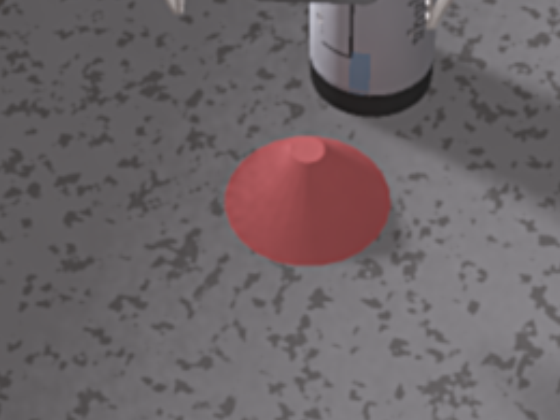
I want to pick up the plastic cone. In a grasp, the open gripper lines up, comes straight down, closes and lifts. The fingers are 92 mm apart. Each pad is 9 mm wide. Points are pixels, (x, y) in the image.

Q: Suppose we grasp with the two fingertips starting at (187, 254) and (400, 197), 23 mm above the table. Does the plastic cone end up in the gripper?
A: No.
